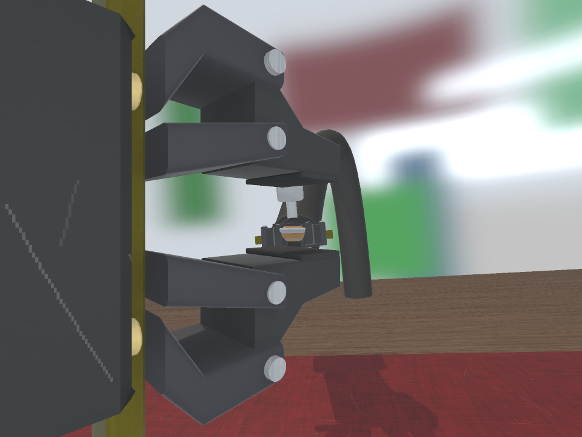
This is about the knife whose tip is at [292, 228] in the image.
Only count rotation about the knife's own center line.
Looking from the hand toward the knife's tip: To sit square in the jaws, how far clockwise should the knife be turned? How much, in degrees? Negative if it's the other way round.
3
